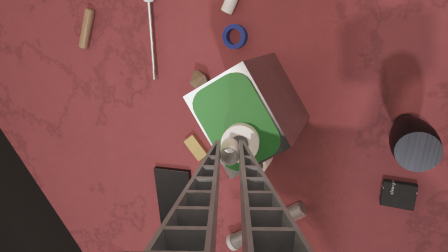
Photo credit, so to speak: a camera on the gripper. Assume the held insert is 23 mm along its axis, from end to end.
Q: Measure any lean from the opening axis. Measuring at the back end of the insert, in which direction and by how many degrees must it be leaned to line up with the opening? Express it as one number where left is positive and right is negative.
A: +6°
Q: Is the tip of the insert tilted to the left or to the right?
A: The tip is tilted to the left.
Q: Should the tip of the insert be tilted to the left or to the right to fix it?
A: The tip should be tilted to the right.
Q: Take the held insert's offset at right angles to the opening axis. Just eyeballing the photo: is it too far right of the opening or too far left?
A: It's too far left.
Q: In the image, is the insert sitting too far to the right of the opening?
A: No
